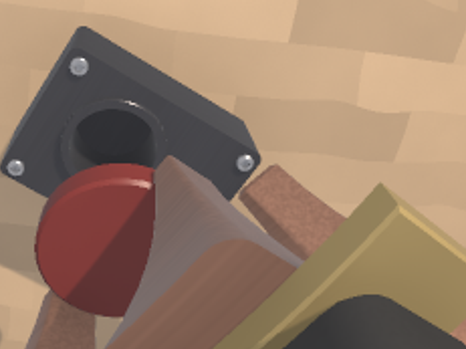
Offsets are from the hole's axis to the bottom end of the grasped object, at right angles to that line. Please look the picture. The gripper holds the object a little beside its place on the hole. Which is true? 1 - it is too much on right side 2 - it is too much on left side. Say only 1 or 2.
1
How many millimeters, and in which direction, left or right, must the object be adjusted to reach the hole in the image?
2 mm, left
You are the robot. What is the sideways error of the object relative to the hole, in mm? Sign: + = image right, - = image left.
+2 mm
